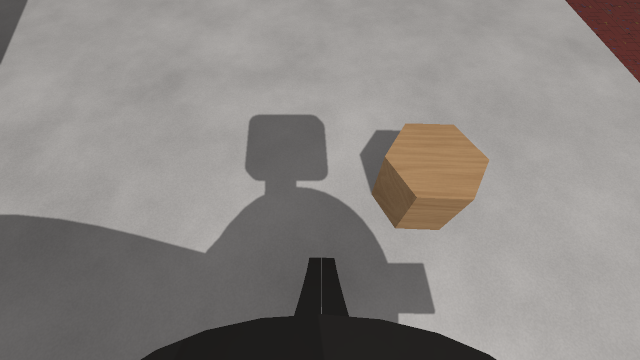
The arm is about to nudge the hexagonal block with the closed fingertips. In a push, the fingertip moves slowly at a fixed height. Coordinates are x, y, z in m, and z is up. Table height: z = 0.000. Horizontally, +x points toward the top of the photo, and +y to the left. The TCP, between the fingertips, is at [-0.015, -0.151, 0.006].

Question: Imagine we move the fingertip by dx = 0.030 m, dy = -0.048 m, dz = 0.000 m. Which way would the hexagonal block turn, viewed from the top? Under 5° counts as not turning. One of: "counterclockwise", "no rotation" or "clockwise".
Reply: counterclockwise
